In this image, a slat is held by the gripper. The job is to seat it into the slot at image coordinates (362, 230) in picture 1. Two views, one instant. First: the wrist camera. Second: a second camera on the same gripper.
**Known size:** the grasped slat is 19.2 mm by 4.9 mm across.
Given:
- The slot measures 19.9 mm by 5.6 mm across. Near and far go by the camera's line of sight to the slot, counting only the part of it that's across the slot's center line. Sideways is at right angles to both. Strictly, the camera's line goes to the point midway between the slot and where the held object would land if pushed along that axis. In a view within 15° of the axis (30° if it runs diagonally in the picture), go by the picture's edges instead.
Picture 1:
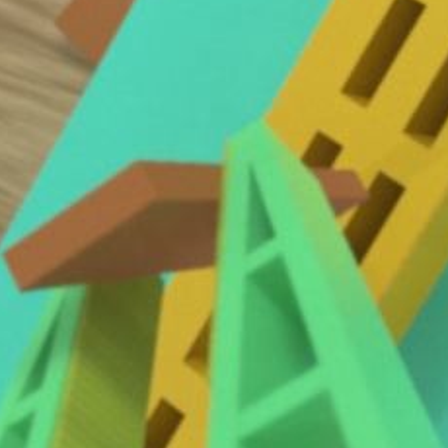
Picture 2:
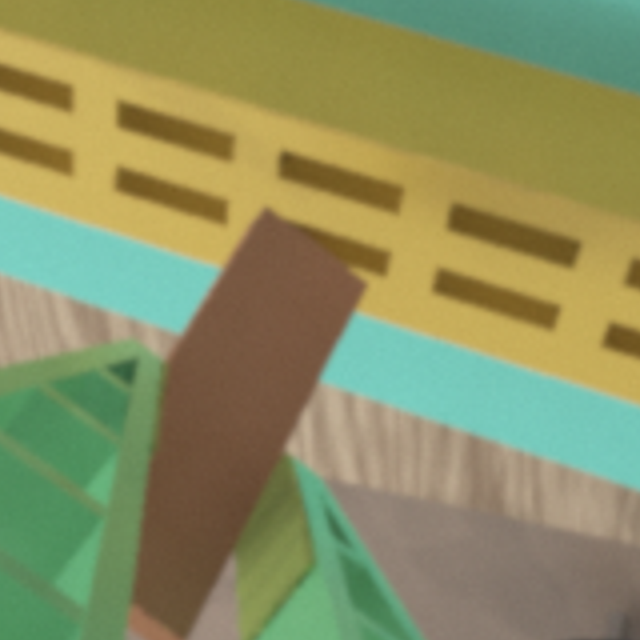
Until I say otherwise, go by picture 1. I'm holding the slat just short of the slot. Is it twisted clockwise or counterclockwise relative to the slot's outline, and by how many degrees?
Clockwise, 27 degrees.
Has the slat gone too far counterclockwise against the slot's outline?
No
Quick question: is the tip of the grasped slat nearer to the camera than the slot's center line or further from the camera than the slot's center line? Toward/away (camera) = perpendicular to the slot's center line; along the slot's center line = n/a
further
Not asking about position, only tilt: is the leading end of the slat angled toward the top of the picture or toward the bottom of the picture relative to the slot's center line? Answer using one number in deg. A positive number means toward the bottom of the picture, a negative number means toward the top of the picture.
0
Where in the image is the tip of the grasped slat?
x=313, y=215
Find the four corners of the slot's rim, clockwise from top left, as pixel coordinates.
x=379, y=169, x=406, y=187, x=345, y=290, x=318, y=271
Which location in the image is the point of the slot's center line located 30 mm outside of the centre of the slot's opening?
x=294, y=236
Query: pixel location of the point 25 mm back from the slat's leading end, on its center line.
x=248, y=218
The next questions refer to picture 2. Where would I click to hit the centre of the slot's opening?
x=339, y=182
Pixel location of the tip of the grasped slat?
x=309, y=252
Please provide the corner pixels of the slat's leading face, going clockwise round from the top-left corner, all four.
x=266, y=204, x=369, y=283, x=351, y=299, x=250, y=222
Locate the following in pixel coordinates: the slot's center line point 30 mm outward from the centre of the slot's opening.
x=269, y=305
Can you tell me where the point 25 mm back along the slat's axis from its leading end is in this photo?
x=248, y=361
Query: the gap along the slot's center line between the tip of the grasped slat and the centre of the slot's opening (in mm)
11.7
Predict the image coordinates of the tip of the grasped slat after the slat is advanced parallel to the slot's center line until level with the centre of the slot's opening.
x=335, y=207
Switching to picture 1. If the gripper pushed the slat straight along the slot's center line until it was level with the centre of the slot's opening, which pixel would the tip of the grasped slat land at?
x=338, y=213
